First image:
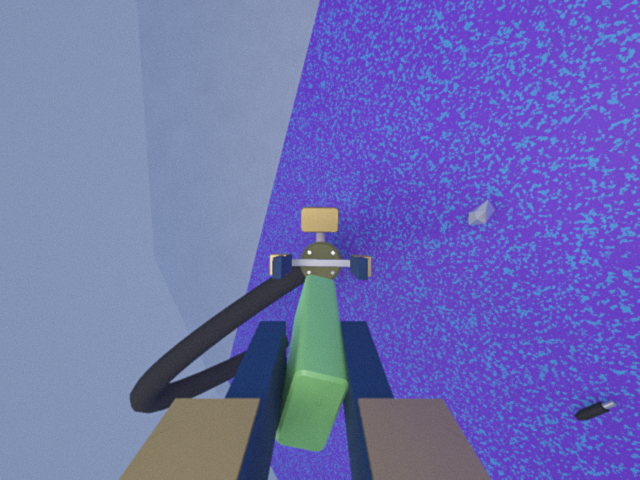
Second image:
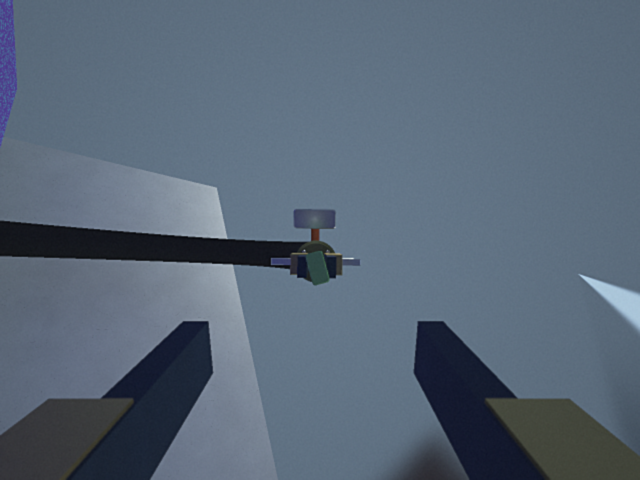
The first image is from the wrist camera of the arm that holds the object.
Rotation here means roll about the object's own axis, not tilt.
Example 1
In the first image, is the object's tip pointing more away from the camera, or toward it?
Away
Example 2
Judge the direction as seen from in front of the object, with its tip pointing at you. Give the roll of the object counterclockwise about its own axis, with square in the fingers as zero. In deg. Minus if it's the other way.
15.5
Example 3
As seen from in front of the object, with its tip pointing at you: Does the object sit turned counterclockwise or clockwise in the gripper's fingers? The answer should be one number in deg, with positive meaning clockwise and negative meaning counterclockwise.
-15.5
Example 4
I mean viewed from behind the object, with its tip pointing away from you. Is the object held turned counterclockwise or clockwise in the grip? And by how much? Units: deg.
15.5 deg clockwise
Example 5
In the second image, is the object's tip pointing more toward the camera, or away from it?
Toward
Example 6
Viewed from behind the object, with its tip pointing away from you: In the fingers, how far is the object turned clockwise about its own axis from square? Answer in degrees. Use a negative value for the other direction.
15.5
